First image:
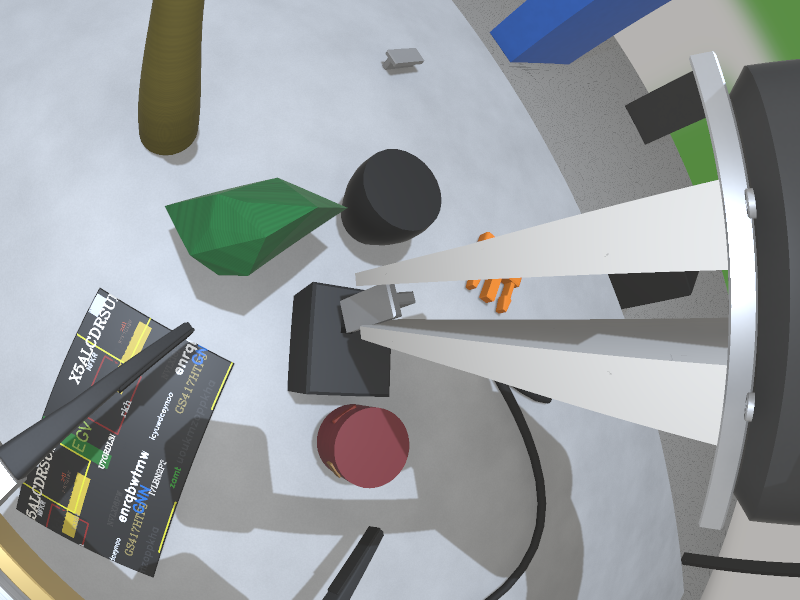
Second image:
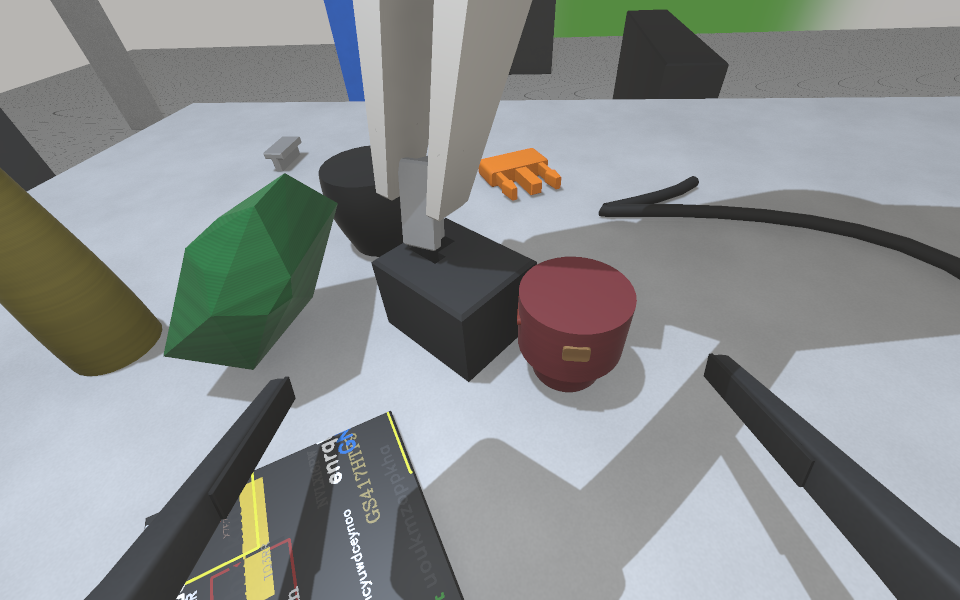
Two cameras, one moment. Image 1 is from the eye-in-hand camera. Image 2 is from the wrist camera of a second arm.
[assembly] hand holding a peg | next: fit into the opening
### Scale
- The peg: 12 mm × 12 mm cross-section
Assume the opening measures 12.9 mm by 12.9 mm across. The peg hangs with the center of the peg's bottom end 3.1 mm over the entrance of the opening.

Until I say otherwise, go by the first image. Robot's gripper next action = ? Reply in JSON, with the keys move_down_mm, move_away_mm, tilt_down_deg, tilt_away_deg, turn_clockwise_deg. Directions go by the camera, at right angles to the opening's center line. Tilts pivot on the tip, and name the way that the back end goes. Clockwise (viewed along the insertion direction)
{"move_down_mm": 1.0, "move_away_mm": 2.2, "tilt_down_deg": 1, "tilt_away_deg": -15, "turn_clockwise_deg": 15}
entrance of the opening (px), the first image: (357, 317)
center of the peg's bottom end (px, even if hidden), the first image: (354, 315)
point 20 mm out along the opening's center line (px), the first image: (380, 309)
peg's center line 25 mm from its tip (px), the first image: (400, 298)
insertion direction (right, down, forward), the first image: [-0.50, 0.18, 0.85]
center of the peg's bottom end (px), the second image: (429, 242)
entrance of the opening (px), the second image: (436, 247)
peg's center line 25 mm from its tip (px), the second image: (426, 163)
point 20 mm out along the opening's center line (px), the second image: (427, 193)
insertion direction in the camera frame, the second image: [0.05, 0.73, 0.69]
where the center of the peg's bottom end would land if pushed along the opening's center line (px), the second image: (430, 250)
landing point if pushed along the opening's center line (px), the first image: (351, 317)
